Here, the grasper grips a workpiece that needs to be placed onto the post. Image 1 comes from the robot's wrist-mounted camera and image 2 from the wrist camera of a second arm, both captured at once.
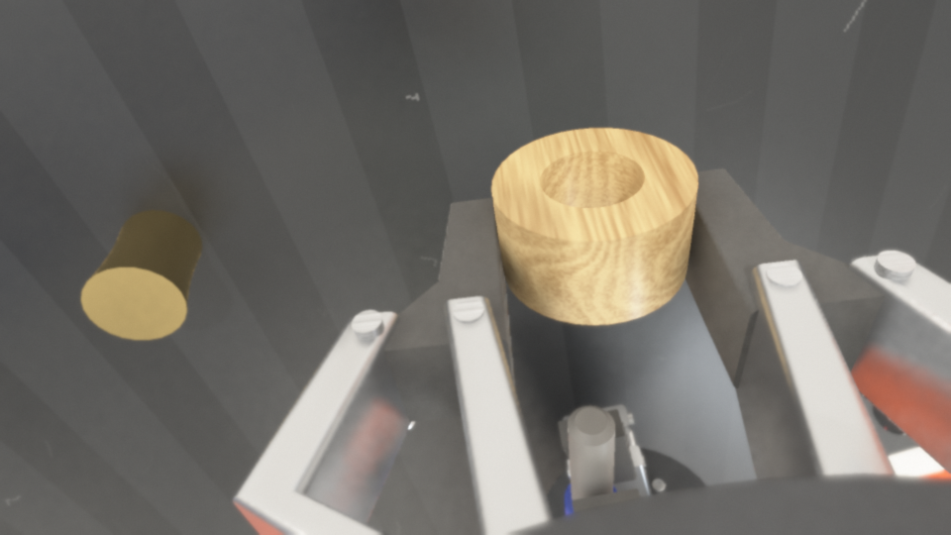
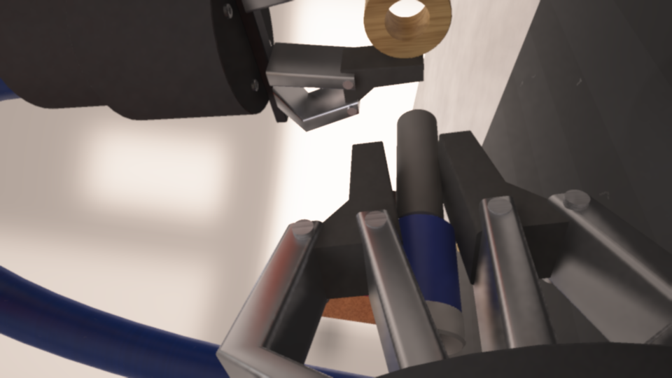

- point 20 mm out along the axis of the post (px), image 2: (415,79)
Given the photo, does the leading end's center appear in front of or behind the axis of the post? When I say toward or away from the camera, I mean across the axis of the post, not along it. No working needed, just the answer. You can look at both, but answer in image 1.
in front
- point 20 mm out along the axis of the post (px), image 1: (590,371)
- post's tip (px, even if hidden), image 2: (416,119)
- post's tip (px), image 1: (591,421)
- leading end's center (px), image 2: (406,21)
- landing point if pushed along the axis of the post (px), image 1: (593,429)
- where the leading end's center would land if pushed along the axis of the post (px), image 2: (408,119)
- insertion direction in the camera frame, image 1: [0.13, 0.75, 0.65]
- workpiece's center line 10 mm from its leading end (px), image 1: (591,218)
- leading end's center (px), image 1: (592,260)
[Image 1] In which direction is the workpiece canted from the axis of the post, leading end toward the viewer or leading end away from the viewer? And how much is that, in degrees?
0 degrees
